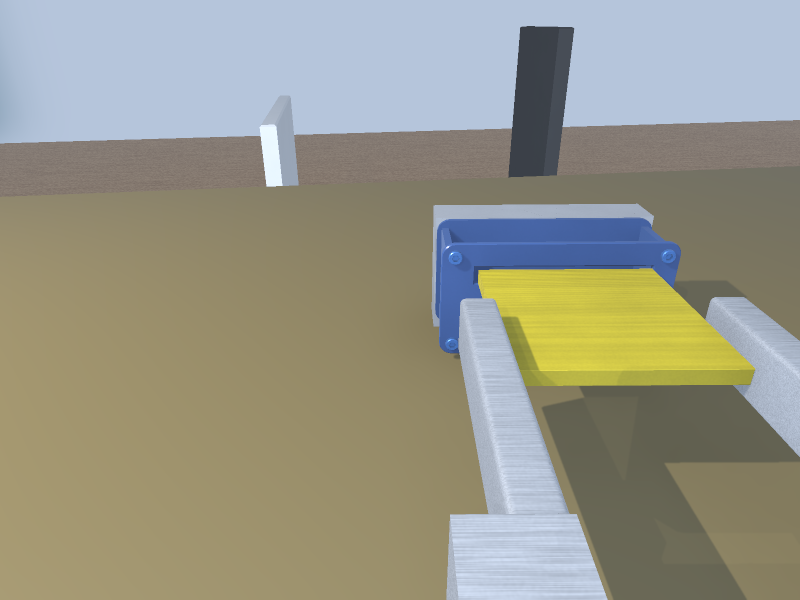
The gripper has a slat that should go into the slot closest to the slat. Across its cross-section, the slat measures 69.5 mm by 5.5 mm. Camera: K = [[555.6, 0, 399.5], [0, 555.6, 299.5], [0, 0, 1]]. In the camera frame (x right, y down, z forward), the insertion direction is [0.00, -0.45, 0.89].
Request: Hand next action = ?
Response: It's lined up and straight, so slide it straight in.

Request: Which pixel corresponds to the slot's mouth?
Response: (563, 275)

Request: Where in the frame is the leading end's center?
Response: (564, 275)

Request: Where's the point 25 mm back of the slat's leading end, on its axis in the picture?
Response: (582, 303)

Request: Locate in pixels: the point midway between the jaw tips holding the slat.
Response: (598, 323)

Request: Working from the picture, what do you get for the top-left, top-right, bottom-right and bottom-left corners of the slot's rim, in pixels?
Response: (475, 267), (653, 266), (649, 282), (474, 283)

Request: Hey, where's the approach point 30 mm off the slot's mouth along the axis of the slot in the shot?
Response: (585, 309)

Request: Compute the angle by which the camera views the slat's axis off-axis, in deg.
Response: 29

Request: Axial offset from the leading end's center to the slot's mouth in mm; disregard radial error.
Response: 0 mm

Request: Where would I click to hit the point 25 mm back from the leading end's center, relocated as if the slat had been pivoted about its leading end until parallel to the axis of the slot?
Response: (582, 303)

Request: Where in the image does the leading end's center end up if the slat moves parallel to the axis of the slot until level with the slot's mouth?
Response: (564, 275)
